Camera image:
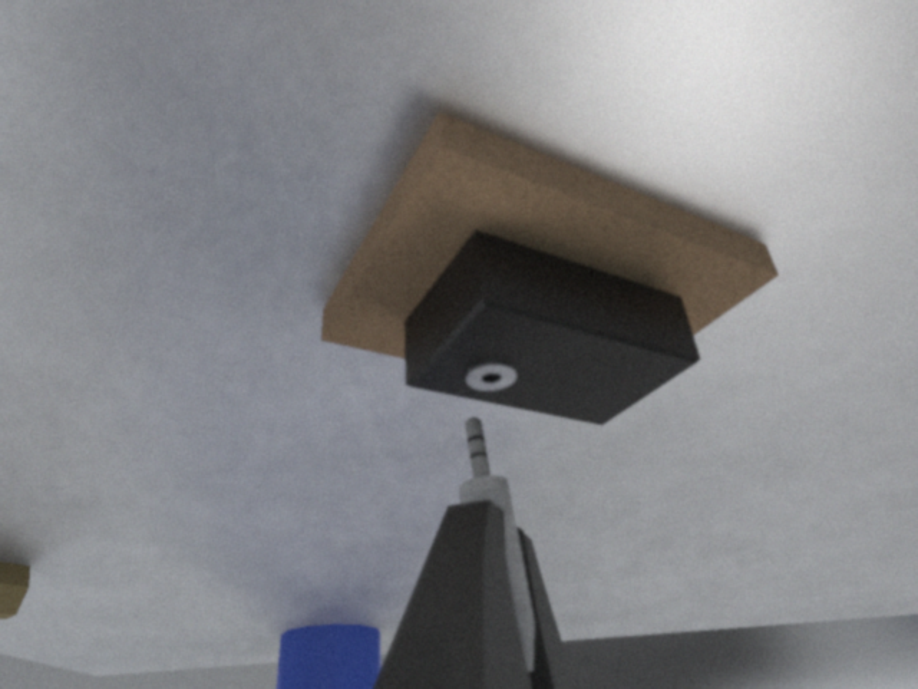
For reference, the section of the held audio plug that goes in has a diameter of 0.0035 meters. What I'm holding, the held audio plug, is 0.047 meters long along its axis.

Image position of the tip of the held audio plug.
(472, 419)

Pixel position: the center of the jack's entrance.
(491, 378)

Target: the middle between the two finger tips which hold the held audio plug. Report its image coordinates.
(492, 520)

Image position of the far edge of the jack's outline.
(491, 383)

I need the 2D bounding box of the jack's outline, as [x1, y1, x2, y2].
[481, 372, 501, 383]

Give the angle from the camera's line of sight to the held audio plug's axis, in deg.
64°

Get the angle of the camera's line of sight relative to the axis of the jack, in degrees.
60°

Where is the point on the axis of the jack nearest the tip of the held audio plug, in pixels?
(494, 405)

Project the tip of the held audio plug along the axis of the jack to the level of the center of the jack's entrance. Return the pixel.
(470, 392)

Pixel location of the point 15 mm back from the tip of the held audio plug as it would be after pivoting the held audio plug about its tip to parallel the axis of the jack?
(478, 490)

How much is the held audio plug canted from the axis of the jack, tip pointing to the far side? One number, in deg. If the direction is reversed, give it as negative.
-1

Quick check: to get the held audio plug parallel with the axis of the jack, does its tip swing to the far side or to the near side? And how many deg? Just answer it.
far side, 1°

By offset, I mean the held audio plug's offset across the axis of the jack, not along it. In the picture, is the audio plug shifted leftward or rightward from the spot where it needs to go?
It's shifted leftward.

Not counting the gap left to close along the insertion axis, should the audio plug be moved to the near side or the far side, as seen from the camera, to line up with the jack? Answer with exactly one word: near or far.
near

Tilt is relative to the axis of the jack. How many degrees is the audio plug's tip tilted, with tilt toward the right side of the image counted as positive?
-4°

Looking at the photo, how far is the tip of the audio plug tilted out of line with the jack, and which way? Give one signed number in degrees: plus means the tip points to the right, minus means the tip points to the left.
-4°
